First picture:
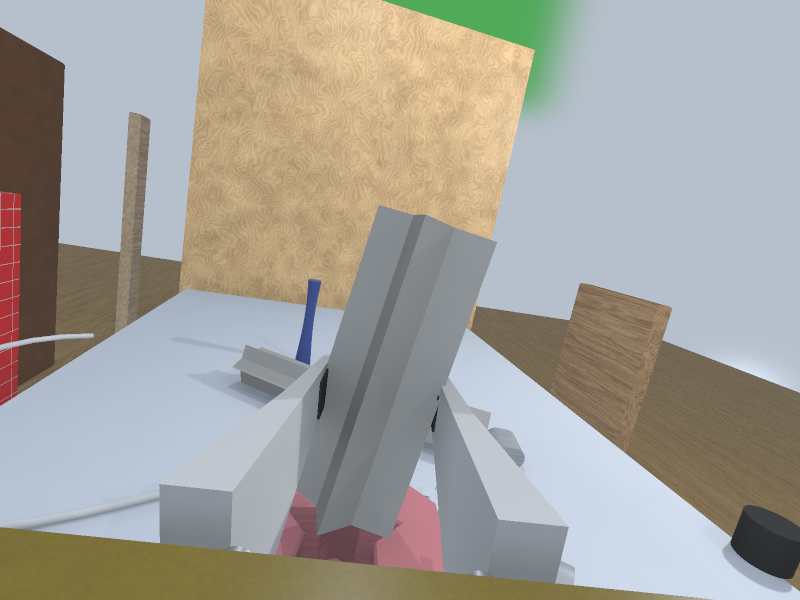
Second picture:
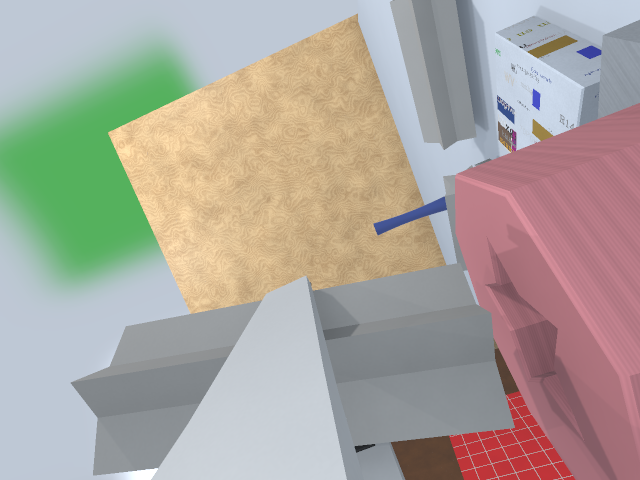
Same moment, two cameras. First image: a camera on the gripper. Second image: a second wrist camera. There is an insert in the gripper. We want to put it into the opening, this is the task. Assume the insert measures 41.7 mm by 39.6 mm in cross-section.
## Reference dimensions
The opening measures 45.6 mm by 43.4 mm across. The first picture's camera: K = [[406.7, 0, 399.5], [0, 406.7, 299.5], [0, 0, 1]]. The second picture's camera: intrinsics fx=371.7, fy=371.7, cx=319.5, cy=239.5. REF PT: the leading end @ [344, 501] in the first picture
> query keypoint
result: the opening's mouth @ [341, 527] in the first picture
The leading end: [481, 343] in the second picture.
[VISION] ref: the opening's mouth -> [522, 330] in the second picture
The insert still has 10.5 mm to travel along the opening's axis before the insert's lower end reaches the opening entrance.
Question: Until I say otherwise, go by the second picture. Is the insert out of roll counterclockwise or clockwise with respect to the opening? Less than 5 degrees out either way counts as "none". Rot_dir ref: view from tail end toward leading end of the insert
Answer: counterclockwise
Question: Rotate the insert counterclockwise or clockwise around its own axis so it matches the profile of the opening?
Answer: clockwise
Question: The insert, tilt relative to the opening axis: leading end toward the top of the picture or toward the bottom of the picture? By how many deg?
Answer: 8 degrees down
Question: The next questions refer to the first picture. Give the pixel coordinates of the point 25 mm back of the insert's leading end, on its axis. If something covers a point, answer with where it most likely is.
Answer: [365, 441]
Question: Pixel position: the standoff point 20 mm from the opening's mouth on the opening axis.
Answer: [349, 480]
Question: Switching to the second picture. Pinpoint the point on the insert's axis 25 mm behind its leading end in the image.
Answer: [387, 357]
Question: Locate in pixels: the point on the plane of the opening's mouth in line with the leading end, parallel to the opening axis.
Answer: [521, 330]
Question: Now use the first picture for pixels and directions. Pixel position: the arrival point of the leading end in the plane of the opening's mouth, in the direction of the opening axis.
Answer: [340, 526]
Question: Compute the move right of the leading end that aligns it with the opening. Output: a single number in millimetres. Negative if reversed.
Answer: 0.4
